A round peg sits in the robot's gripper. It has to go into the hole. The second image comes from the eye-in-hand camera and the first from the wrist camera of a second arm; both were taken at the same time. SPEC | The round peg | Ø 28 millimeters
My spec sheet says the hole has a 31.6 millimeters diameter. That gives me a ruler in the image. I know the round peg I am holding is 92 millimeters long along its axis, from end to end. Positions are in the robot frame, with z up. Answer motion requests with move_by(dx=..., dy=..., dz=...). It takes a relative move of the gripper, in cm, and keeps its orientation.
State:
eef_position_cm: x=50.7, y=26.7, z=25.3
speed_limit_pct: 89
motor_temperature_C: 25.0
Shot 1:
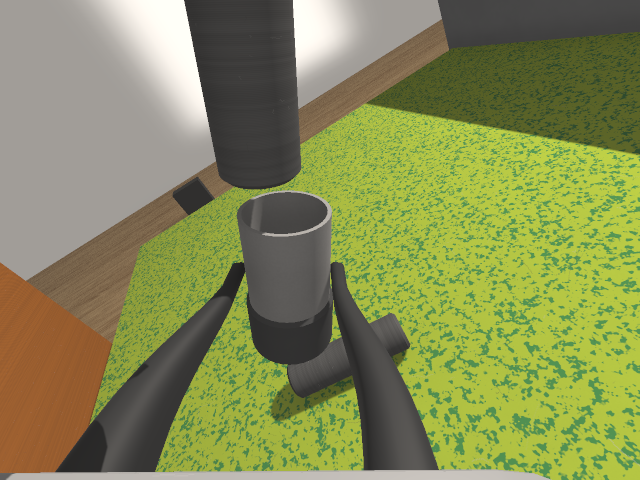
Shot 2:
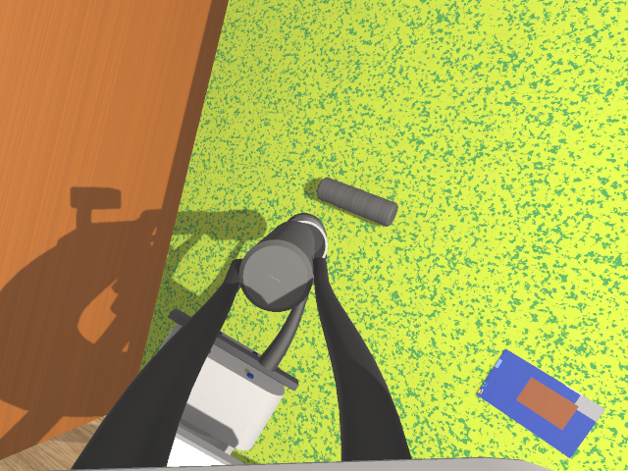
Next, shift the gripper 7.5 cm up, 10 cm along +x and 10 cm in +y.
move_by(dx=10.0, dy=10.0, dz=7.5)
